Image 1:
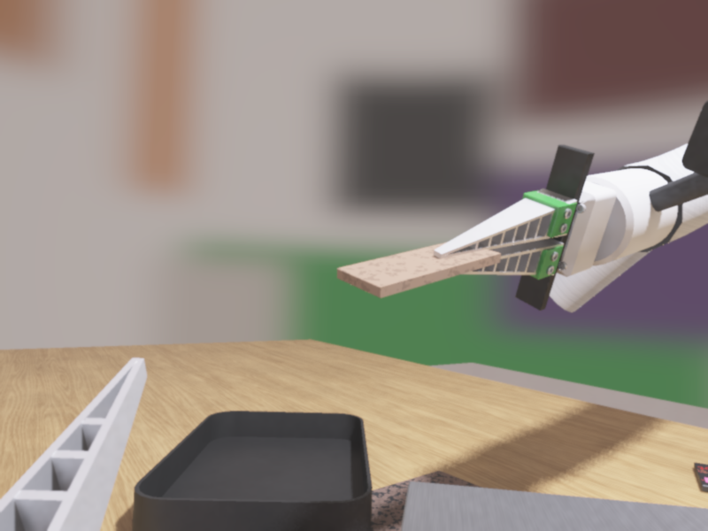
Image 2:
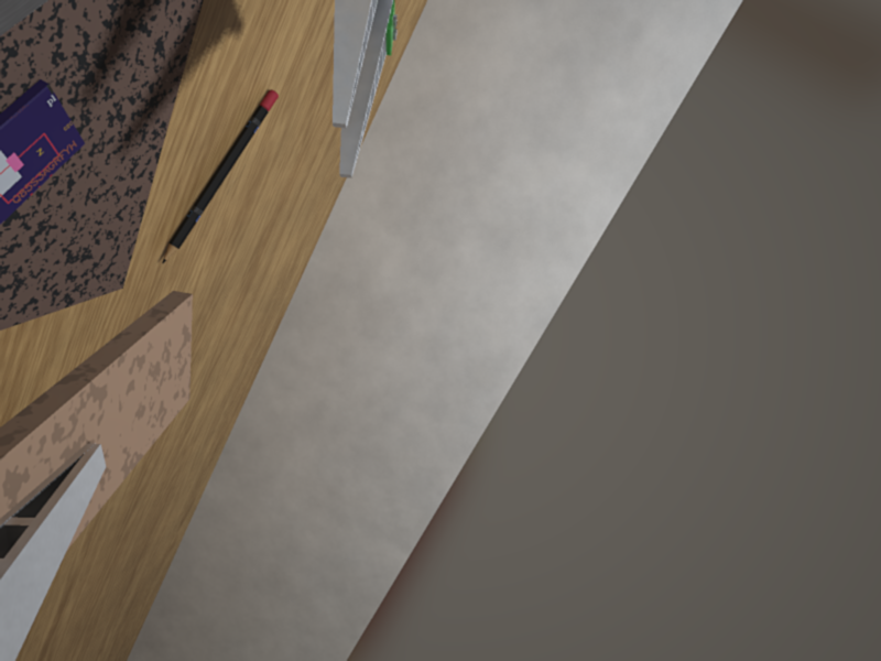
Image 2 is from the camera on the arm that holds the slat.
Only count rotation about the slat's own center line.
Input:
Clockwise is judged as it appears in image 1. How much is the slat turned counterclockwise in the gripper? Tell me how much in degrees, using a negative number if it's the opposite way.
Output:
9
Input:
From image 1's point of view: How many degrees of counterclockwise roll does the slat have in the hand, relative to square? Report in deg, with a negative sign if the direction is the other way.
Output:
9
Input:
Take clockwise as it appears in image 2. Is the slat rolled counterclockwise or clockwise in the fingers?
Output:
clockwise
